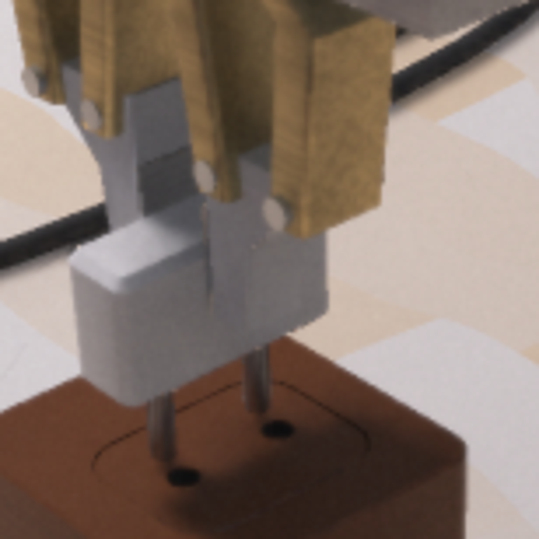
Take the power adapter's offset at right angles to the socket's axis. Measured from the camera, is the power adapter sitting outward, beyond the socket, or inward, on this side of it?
Outward
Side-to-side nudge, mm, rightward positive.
2.9 mm
